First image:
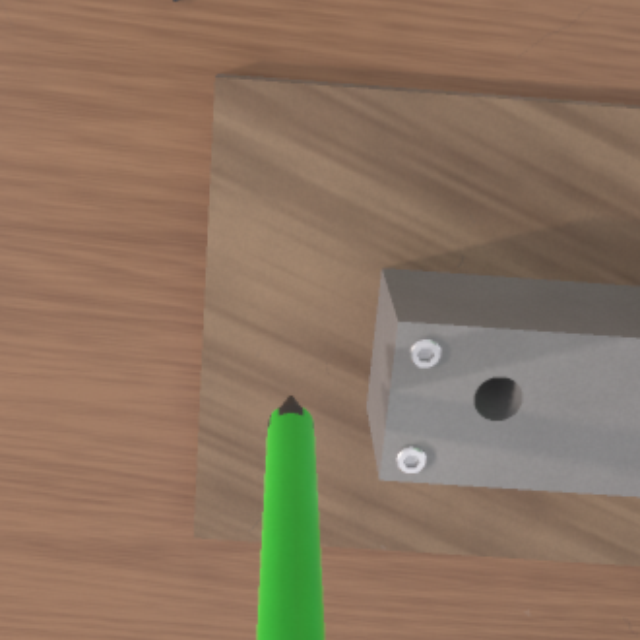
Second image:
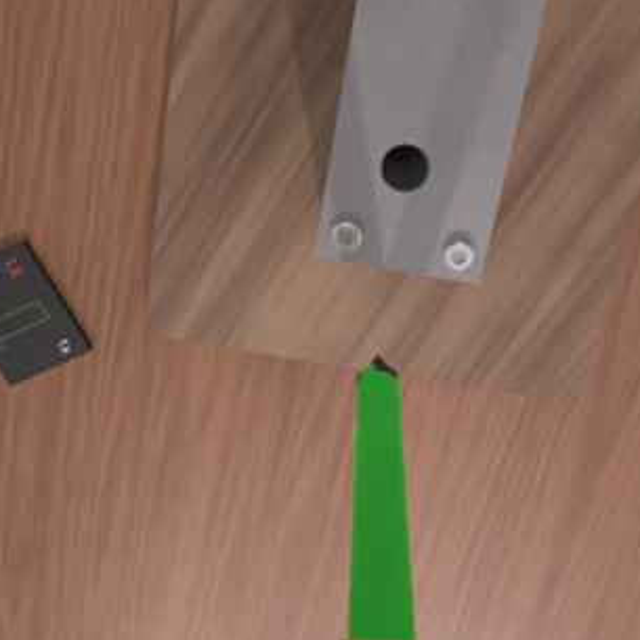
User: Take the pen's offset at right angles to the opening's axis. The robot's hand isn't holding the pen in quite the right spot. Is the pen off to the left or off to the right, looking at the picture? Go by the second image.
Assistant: It's off to the left.
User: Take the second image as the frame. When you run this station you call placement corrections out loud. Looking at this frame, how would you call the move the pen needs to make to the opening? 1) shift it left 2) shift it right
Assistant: 2
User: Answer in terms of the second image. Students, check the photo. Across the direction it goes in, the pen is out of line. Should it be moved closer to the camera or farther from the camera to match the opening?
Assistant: Closer
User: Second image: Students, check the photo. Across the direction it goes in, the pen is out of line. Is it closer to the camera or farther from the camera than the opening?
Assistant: Farther
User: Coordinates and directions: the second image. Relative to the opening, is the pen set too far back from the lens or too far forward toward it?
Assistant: Too far back from the lens, 38.3 mm.
